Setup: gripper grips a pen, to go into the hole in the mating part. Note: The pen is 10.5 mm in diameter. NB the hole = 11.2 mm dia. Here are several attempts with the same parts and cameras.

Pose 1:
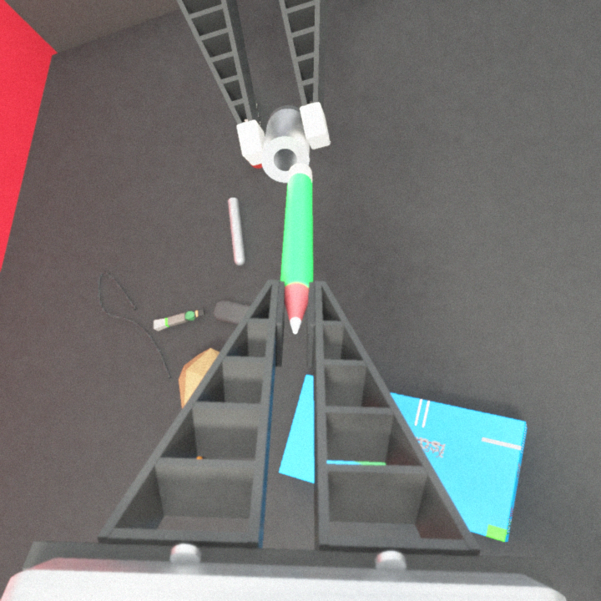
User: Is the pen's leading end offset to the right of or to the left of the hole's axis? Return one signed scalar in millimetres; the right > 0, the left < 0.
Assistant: +7.2

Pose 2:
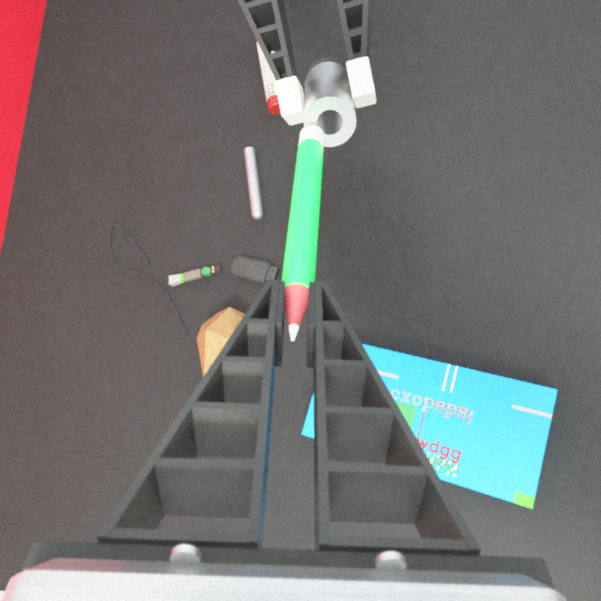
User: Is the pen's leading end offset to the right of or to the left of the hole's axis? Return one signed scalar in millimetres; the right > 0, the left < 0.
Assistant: -7.7

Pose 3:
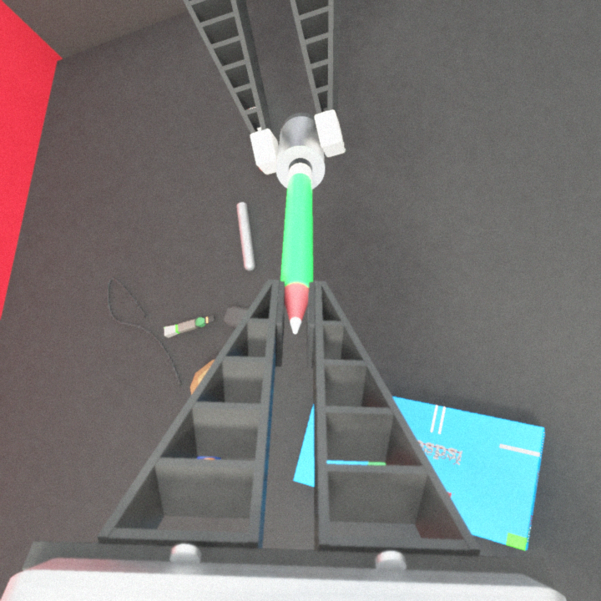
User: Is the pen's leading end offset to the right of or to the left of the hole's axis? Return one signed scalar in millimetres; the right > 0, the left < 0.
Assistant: 0.0

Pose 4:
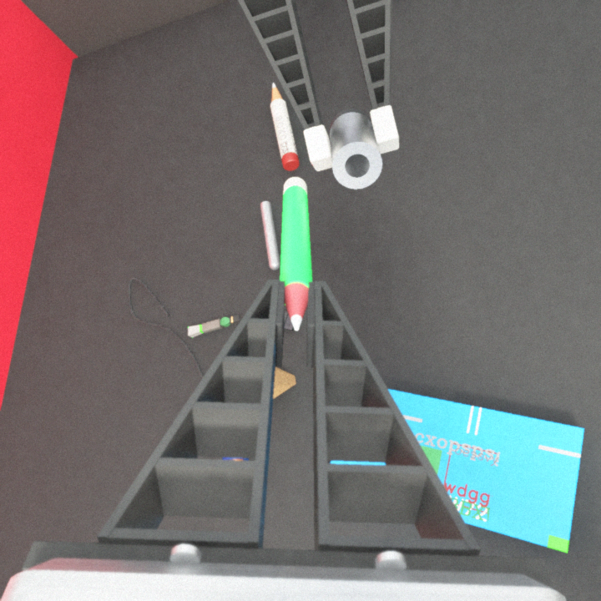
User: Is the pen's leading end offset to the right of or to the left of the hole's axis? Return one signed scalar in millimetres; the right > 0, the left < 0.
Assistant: -28.5

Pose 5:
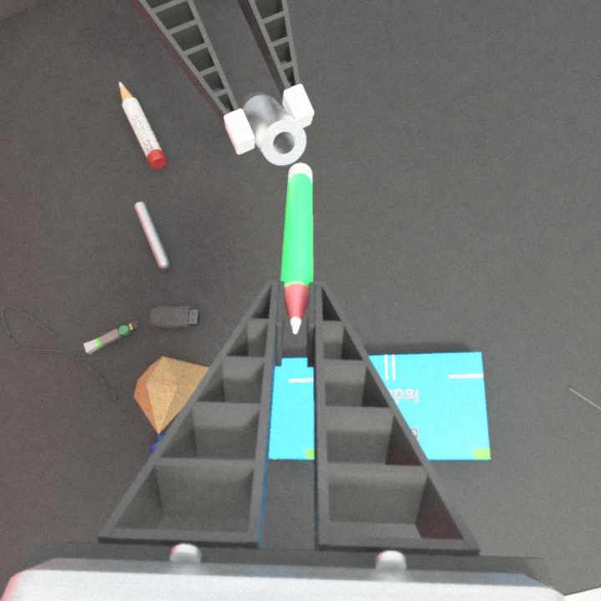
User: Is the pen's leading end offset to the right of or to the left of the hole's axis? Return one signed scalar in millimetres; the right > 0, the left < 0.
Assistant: +0.2

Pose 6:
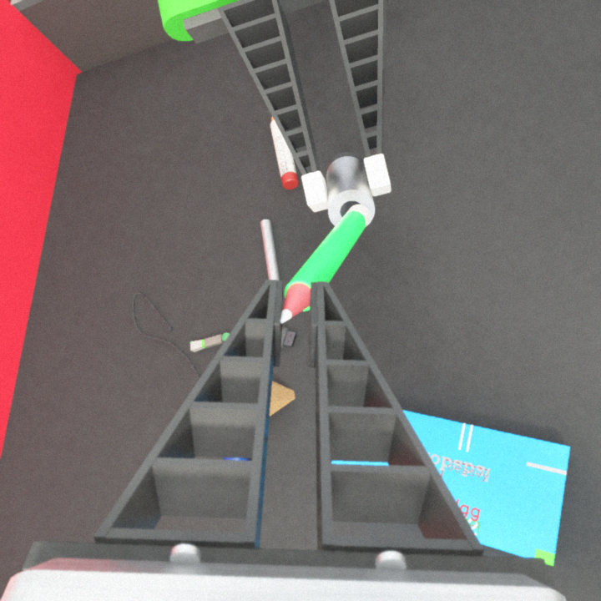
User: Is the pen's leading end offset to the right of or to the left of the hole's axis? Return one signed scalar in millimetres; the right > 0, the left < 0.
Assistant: +3.3

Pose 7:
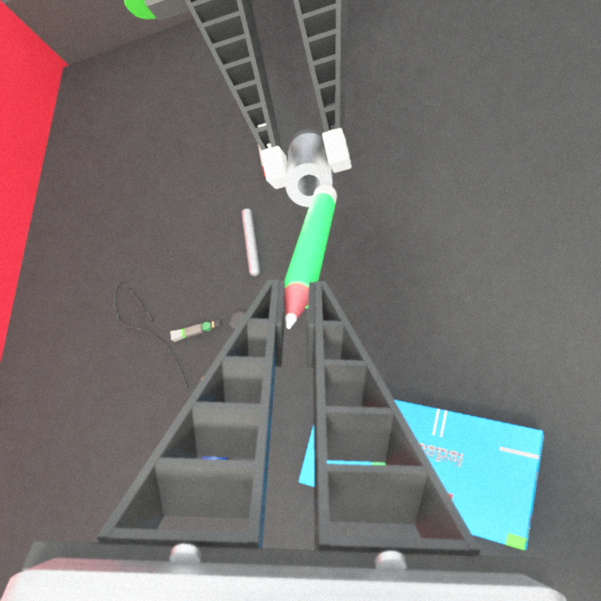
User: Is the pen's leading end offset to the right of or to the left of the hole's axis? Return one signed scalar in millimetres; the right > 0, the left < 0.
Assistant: +7.5
